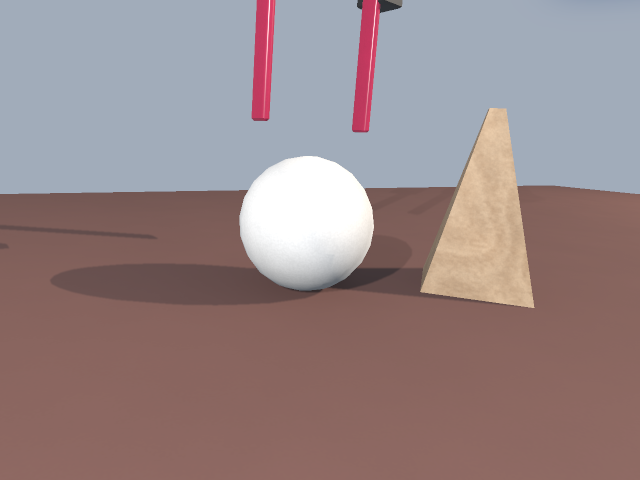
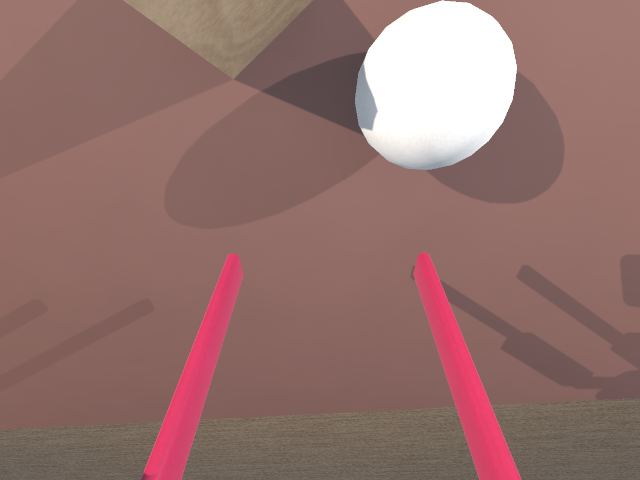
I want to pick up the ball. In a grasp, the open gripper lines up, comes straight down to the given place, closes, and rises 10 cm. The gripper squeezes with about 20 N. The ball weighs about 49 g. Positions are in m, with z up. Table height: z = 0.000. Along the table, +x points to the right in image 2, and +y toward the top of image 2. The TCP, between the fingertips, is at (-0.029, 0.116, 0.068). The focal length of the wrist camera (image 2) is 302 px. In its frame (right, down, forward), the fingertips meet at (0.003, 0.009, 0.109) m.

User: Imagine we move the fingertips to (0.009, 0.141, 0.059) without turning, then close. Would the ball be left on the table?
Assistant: Yes.

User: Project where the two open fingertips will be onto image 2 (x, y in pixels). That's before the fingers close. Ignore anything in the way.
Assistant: (350, 192) and (539, 190)

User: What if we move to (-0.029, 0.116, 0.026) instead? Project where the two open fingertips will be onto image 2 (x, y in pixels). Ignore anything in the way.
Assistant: (261, 203) and (393, 202)

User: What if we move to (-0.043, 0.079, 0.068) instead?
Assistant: (224, 326) and (366, 326)

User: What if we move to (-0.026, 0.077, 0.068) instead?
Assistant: (262, 330) and (403, 330)

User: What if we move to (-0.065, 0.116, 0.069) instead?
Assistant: (143, 264) and (314, 263)
